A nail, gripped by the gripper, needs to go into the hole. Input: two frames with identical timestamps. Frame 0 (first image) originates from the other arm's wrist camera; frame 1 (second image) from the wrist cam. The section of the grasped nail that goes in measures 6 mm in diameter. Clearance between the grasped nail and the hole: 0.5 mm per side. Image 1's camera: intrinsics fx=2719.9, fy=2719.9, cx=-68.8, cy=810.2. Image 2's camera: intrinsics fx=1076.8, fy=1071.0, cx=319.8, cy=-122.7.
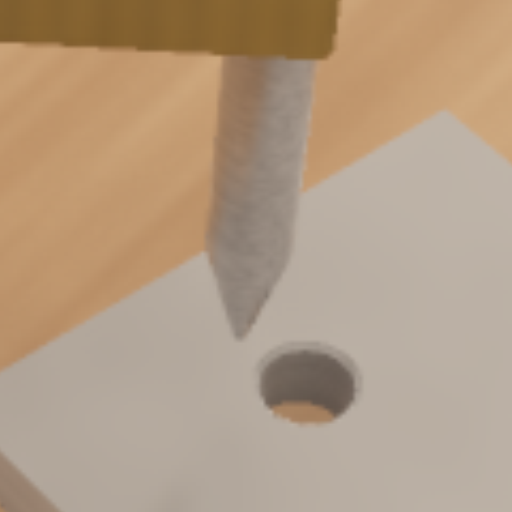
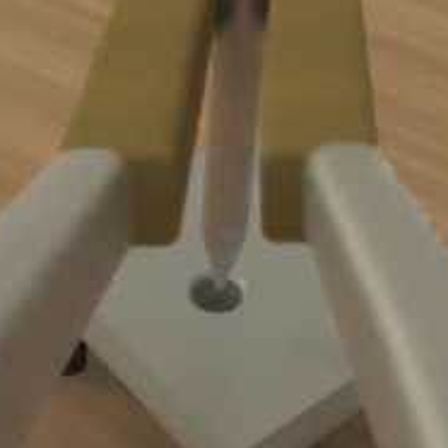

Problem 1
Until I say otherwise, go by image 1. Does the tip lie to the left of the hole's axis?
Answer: Yes
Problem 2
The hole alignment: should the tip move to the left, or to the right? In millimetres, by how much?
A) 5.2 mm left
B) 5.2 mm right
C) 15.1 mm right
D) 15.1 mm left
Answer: B
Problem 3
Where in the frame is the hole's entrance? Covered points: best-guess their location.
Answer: (307, 382)
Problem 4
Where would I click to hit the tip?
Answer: (239, 335)
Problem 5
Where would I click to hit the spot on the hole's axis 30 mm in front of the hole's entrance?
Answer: (353, 67)
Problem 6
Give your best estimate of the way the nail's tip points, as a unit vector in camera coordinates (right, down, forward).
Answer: [0.02, 0.52, 0.85]
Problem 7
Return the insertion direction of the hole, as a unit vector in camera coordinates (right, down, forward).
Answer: [0.02, 0.52, 0.85]
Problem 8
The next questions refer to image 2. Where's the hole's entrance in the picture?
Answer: (217, 291)
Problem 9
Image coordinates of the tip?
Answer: (219, 288)
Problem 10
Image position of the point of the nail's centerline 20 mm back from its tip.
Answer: (230, 151)
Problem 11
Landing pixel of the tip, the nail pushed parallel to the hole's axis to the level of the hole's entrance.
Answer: (216, 320)
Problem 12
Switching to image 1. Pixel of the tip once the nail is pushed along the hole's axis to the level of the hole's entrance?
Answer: (234, 381)
